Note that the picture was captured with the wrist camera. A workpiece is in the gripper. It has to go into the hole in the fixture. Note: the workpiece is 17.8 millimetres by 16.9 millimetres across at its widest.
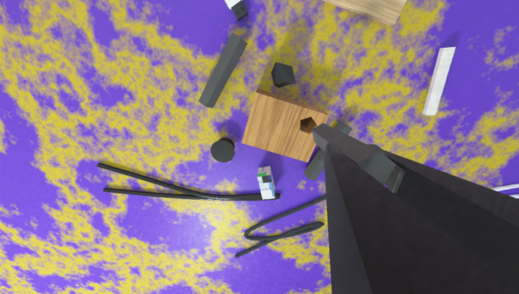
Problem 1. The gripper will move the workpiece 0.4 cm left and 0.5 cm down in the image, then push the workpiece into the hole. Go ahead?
No. Tilt the workpiece's tail end 3° left and 7° down in the image, pivoting on its tip. Roll it 15° clockwise, as seen from its tail end. Then make that move, and slide it straight in.

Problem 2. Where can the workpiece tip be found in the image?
[321, 133]

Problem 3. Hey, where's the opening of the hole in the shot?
[307, 125]

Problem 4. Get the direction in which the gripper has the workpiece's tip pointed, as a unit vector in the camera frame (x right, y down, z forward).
[0.00, -0.28, 0.96]

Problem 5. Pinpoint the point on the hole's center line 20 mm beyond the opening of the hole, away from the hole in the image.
[311, 131]

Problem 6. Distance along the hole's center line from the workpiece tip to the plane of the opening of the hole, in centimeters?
Can't tell exactly from this far: roughly 2.4 to 4.6 cm. A closer look would help.

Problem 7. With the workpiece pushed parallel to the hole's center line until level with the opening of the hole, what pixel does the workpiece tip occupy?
[312, 120]
